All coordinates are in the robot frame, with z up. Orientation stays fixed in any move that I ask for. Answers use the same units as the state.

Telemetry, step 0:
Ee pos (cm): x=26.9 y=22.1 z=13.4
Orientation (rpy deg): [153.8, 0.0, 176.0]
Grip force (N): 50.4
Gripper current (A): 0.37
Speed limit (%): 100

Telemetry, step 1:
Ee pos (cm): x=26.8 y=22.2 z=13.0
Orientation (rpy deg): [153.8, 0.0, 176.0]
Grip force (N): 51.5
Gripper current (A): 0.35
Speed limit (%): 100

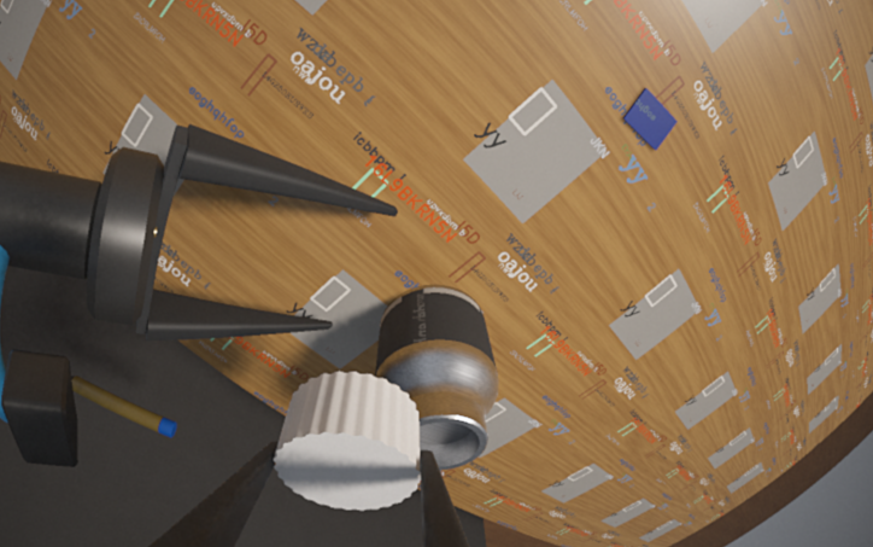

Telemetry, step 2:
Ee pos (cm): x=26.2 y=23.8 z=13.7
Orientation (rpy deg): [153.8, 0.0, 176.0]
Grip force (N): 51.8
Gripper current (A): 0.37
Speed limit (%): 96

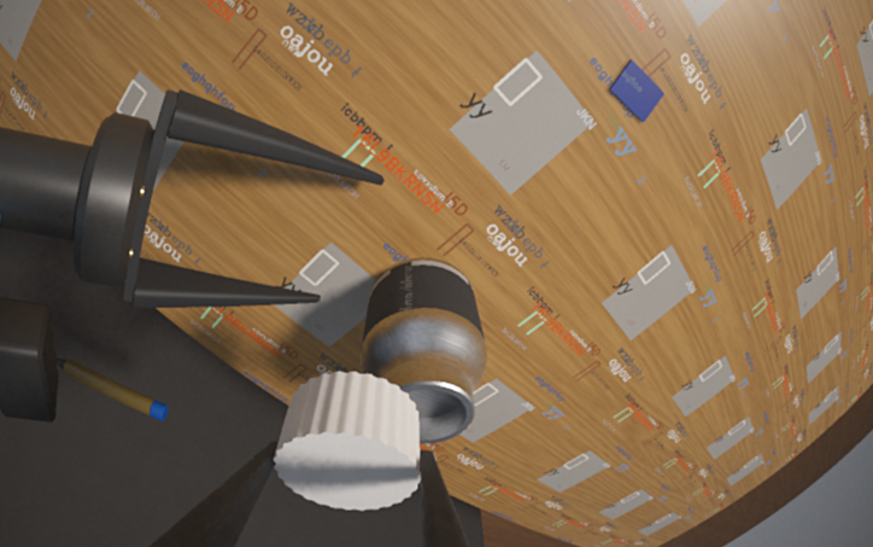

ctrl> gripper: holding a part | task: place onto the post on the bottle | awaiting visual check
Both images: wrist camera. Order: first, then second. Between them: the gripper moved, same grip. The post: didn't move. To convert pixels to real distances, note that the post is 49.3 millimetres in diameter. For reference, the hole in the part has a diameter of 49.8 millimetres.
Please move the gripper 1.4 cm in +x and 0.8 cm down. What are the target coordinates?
x=27.6 y=23.8 z=12.9

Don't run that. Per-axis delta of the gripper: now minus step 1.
x=-0.6 y=1.6 z=0.7
